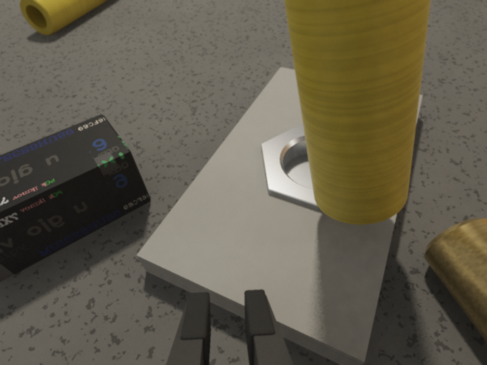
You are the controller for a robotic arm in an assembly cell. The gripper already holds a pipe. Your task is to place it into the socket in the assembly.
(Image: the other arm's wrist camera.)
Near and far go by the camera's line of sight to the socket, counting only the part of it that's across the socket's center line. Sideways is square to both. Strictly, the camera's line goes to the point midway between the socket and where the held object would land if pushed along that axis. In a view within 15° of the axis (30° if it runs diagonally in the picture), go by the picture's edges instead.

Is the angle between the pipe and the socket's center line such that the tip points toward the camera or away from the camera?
toward
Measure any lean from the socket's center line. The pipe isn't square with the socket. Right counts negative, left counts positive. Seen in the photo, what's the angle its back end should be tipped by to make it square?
-13°
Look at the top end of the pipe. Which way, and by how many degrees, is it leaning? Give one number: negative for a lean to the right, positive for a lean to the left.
+13°
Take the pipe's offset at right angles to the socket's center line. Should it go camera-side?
No.
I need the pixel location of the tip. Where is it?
(358, 190)
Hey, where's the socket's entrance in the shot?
(319, 160)
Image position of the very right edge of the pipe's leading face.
(407, 193)
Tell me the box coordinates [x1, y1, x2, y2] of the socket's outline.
[283, 136, 355, 187]
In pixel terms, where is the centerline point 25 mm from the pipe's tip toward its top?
(357, 133)
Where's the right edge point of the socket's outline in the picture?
(355, 167)
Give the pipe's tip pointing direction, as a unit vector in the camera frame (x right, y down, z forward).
[0.25, 0.72, 0.65]
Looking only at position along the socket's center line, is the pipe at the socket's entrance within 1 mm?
no
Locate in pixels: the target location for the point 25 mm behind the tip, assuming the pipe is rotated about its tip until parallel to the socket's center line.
(376, 137)
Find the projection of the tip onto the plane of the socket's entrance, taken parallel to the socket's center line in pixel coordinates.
(351, 212)
